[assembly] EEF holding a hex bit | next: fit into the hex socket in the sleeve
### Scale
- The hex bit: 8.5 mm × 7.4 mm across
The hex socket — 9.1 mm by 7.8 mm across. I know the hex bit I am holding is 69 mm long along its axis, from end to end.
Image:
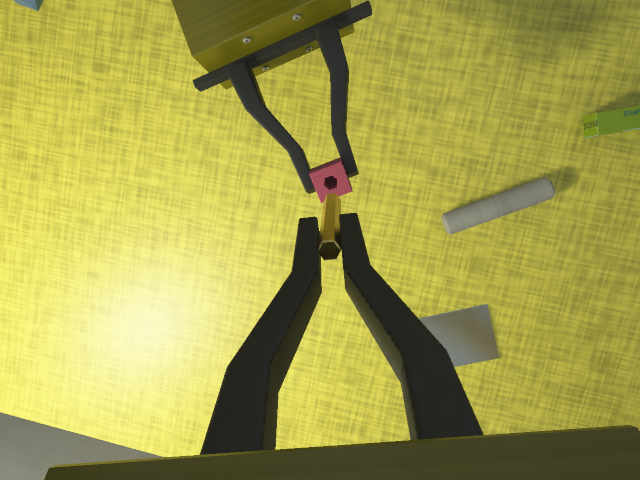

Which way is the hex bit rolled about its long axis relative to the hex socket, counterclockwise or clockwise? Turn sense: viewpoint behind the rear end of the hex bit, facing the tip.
clockwise

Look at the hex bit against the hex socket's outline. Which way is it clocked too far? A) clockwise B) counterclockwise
A

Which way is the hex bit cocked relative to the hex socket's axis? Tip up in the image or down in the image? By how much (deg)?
up, 2.9°

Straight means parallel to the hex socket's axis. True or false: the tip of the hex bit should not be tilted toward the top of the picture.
True

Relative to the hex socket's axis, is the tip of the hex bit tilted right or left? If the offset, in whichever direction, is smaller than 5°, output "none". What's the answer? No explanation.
none

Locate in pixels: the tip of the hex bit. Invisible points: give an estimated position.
(332, 200)

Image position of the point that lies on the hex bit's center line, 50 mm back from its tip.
(330, 233)

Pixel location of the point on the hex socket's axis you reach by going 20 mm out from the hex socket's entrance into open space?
(330, 188)

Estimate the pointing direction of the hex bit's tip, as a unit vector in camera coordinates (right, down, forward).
[0.04, -0.33, 0.94]

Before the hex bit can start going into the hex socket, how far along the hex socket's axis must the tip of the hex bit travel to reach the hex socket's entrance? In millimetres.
Unclear when looking along the axis: probably 42 to 71 mm. A look from the side would help.

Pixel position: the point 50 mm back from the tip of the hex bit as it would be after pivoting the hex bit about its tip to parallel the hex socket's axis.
(332, 226)

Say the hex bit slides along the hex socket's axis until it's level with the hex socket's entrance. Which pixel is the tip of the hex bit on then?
(332, 181)
